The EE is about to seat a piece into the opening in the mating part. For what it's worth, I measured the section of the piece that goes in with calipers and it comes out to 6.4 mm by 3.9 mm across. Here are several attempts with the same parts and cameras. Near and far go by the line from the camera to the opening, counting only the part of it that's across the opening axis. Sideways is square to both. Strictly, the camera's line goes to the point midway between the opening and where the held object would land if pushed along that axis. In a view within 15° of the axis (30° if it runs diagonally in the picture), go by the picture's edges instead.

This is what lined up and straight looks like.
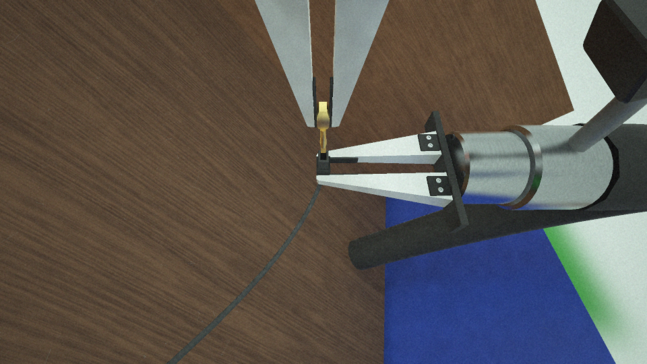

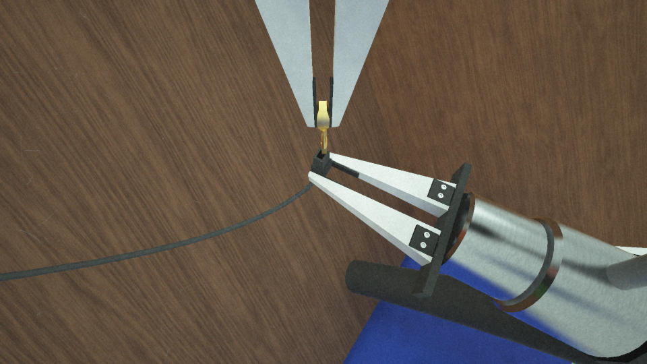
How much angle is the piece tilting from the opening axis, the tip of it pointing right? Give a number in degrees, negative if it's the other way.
2

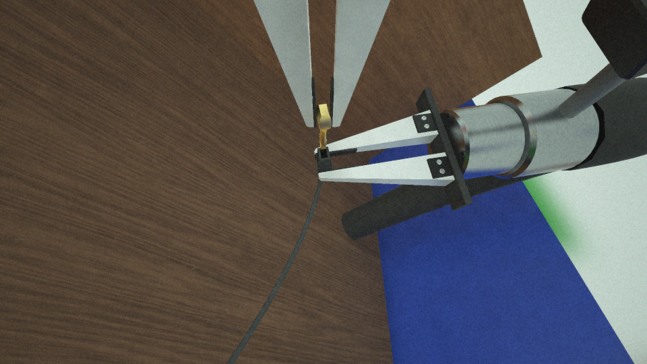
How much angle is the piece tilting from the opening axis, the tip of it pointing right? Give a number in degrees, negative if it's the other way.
0

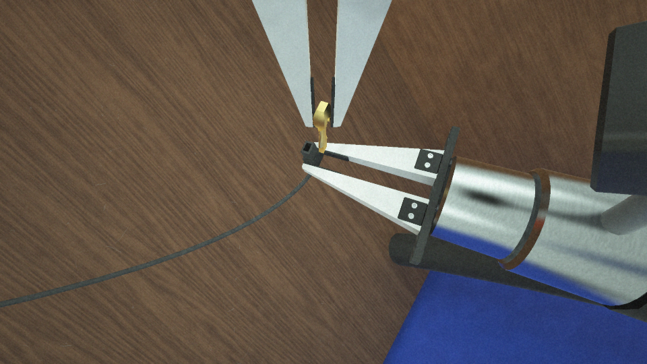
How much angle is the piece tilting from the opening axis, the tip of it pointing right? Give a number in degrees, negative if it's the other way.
-14
